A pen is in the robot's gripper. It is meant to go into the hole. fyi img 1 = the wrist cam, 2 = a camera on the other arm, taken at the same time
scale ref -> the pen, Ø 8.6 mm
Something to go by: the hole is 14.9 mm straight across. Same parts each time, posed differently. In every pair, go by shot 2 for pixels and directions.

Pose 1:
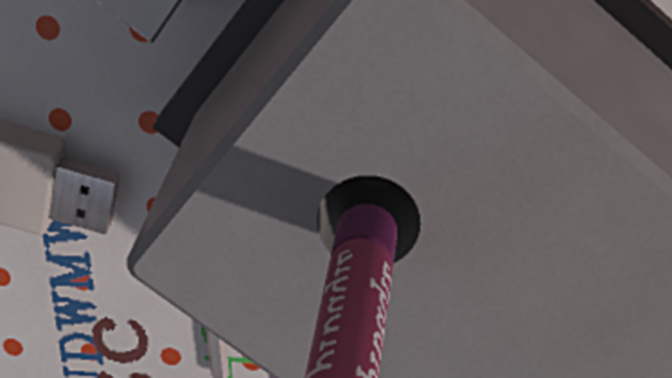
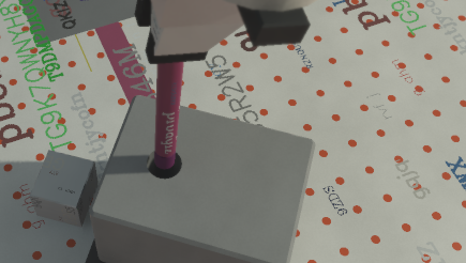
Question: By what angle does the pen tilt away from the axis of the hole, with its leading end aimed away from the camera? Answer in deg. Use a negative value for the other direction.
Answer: 0.0

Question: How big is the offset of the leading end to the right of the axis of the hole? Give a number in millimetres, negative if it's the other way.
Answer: 0
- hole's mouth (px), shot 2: [164, 163]
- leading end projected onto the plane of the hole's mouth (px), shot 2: [164, 163]
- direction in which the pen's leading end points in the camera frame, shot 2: [0.01, 0.44, 0.90]

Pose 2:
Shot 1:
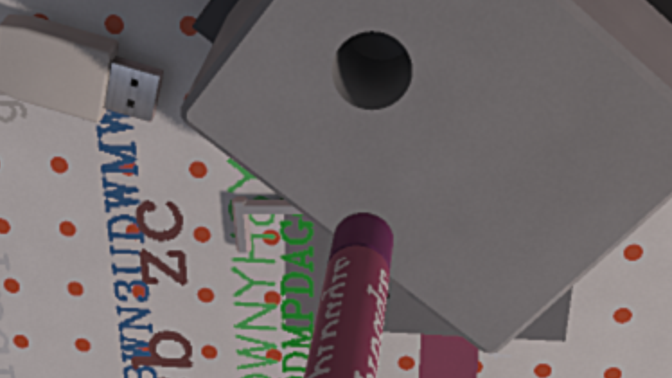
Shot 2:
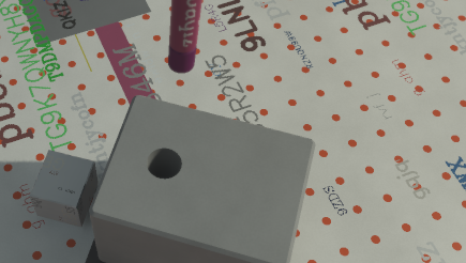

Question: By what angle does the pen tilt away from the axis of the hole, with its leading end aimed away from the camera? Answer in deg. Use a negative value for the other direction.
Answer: 0.0

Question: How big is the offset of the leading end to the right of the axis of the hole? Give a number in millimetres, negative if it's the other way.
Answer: 3
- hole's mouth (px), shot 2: [164, 163]
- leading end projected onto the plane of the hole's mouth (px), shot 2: [172, 161]
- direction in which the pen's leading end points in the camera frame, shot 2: [0.01, 0.44, 0.90]

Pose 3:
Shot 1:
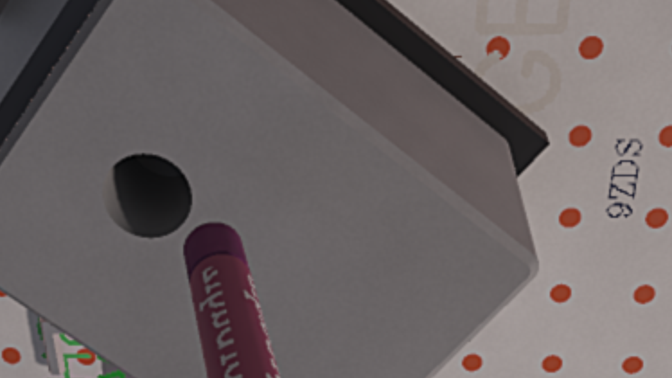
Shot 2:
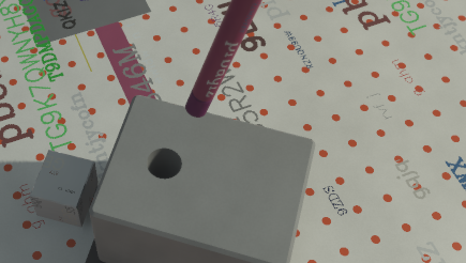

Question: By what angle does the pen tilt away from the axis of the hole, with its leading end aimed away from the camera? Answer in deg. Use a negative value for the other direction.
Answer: -4.0

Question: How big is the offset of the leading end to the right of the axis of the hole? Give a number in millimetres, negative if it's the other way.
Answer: 10
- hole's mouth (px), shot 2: [164, 163]
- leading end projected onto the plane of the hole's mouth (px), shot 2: [190, 145]
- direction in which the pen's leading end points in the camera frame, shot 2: [-0.20, 0.47, 0.86]

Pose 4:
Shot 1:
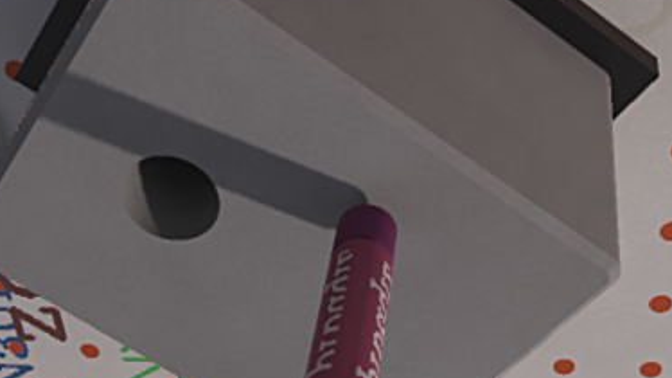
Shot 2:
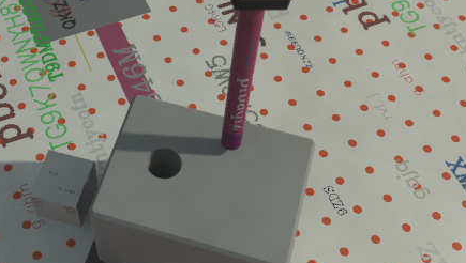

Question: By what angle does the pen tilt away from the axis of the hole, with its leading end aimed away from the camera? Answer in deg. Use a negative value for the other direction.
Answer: -7.6

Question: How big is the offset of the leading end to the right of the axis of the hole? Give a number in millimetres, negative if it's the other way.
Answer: 26
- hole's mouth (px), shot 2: [164, 163]
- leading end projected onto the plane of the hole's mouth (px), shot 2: [229, 147]
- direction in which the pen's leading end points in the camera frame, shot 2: [0.03, 0.56, 0.83]

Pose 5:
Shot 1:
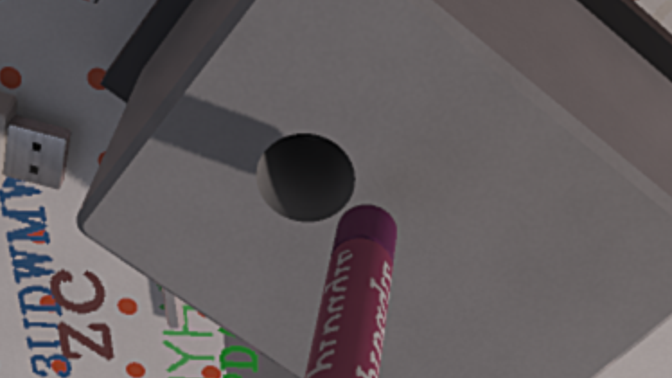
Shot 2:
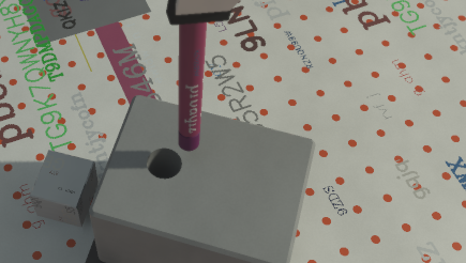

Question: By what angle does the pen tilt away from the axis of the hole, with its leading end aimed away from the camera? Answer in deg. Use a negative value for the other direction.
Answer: -1.8

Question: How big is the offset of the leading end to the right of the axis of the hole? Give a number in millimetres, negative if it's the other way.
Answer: 9
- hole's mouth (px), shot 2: [164, 163]
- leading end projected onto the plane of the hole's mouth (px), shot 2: [186, 158]
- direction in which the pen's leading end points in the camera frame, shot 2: [0.05, 0.47, 0.88]
